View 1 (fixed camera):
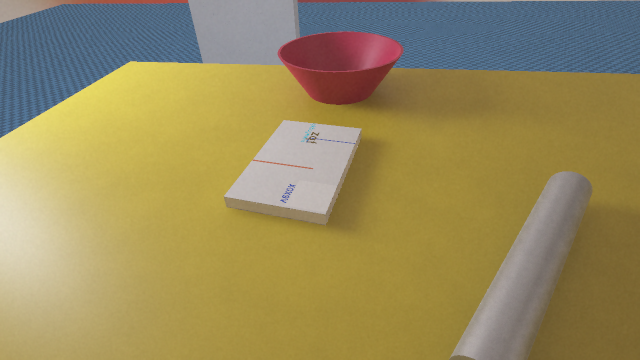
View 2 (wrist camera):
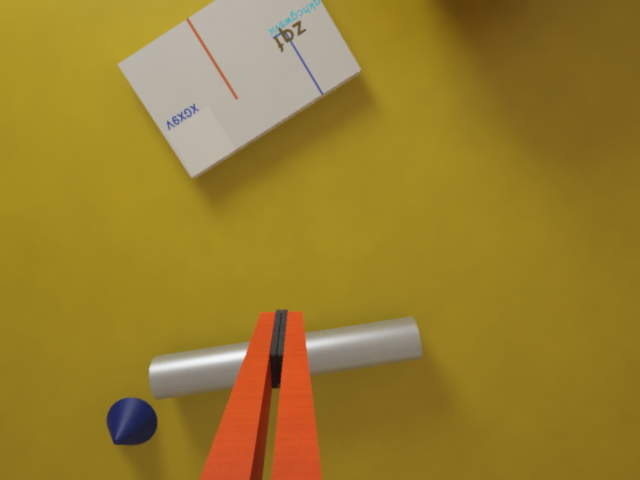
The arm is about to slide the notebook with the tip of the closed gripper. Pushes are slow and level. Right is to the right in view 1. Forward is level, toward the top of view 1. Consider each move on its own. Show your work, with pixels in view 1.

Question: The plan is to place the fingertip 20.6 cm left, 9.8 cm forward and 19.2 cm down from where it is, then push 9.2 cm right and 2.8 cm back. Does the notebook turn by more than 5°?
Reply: Center of mass: (301, 163)
Path: (221, 154) to (305, 167)
Looking along the push, its line passes 0.2 cm right of the center of mass.
That leaves almost no lever to turn it.
Answer: No

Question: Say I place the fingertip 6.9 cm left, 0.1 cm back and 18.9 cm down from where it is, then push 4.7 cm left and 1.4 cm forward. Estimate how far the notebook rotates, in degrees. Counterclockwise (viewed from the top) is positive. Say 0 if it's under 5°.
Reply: Center of mass: (301, 163)
Path: (355, 210) to (302, 201)
Looking along the push, its line passes 5.6 cm left of the center of mass.
Pushing on the left turns it clockwise.
Answer: -16
